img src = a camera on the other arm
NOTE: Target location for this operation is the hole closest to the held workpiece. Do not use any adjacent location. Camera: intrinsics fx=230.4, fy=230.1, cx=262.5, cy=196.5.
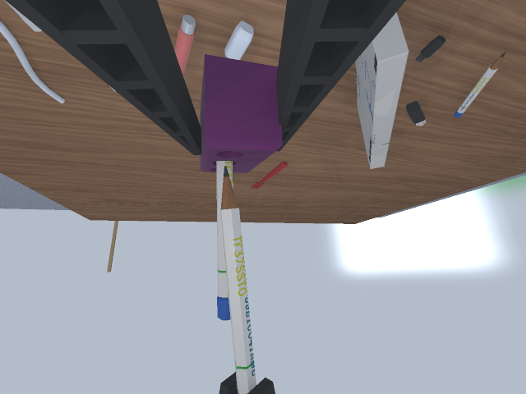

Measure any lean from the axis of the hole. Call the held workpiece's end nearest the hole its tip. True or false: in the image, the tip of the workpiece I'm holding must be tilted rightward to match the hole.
True
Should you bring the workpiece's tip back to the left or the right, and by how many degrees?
The right, 4.6°
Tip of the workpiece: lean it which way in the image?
Right
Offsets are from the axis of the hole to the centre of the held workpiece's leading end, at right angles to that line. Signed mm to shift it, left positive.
-2.0 mm
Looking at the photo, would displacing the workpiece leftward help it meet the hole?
No
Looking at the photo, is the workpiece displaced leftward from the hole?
Yes
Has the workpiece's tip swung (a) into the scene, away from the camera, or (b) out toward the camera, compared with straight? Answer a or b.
b
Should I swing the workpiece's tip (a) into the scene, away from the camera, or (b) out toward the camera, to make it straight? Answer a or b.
a
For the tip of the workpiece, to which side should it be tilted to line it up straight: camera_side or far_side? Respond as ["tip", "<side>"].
["tip", "far_side"]
